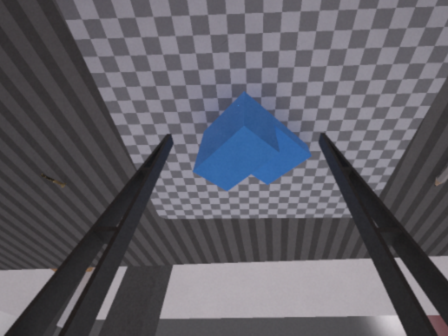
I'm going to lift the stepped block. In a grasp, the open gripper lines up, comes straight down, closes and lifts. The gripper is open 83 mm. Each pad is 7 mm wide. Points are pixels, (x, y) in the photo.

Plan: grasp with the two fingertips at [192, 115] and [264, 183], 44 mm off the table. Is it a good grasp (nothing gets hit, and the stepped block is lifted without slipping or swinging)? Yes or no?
Yes
